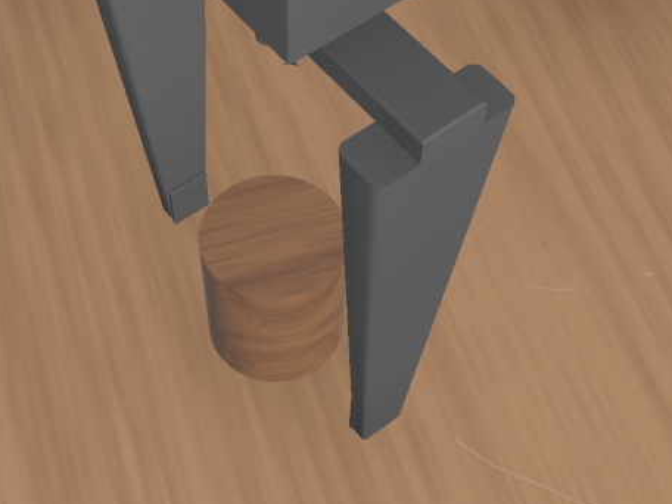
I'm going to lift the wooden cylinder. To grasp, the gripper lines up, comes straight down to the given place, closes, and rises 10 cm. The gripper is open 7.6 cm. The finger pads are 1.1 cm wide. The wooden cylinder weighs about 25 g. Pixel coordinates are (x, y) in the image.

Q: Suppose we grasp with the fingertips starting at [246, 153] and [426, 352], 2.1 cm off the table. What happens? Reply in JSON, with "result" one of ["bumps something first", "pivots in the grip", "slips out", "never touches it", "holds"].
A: {"result": "slips out"}
